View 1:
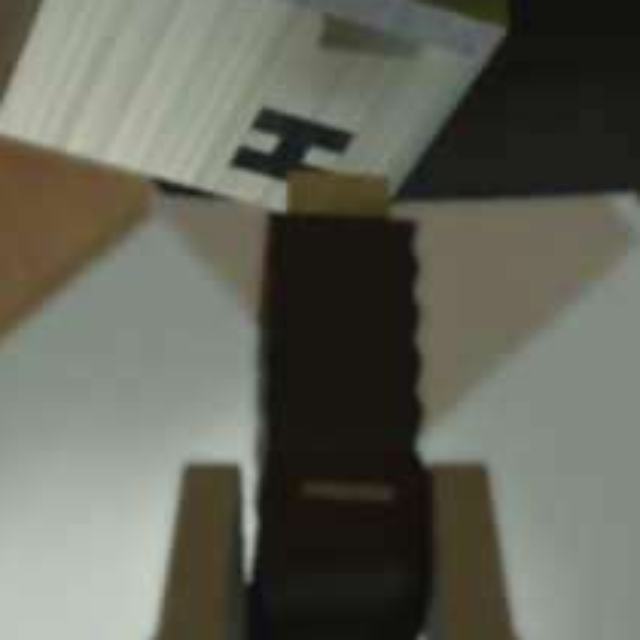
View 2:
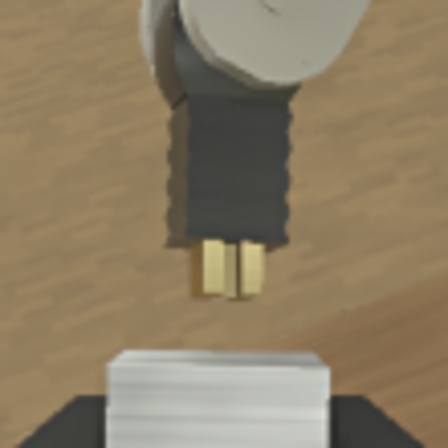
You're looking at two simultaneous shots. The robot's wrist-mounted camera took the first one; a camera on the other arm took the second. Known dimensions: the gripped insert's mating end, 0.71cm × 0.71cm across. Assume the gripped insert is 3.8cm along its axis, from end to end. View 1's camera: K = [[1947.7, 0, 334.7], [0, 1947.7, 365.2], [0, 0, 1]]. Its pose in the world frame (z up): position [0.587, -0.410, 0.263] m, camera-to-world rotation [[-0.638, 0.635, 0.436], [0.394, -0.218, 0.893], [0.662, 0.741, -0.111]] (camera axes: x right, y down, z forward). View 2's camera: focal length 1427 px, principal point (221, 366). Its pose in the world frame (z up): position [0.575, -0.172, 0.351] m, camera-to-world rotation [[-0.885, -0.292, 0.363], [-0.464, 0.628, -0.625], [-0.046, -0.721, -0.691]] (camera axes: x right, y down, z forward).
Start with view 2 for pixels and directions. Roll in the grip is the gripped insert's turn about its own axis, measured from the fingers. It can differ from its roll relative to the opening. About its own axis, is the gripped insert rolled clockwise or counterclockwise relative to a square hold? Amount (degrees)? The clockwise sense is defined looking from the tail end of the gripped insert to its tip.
Clockwise, 5°
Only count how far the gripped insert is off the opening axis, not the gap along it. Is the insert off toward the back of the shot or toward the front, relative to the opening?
Toward the front
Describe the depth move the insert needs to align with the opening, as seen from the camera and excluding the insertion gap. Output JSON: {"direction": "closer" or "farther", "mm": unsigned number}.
{"direction": "farther", "mm": 2}
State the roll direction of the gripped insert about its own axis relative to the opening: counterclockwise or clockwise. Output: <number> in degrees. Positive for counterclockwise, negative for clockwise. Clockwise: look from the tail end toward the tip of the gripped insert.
17
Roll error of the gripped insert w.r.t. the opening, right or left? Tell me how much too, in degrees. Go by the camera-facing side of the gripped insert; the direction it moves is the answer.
Right, 17°
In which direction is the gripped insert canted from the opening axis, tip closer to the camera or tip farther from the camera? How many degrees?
Farther, 2°
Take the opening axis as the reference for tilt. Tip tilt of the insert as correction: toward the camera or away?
As correction, the tip should be tilted 2° toward the camera.
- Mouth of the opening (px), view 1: (291, 150)
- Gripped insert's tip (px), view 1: (334, 202)
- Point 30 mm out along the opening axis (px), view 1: (272, 500)
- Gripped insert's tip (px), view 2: (224, 297)
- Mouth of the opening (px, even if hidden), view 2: (191, 357)
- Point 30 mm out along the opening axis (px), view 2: (197, 113)
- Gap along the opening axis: 7 mm
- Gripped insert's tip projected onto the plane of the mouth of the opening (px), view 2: (223, 356)
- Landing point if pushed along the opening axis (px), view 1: (337, 126)
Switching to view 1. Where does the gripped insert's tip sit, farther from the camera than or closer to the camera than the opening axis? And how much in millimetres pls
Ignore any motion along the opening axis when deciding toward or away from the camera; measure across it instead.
Closer, 3 mm
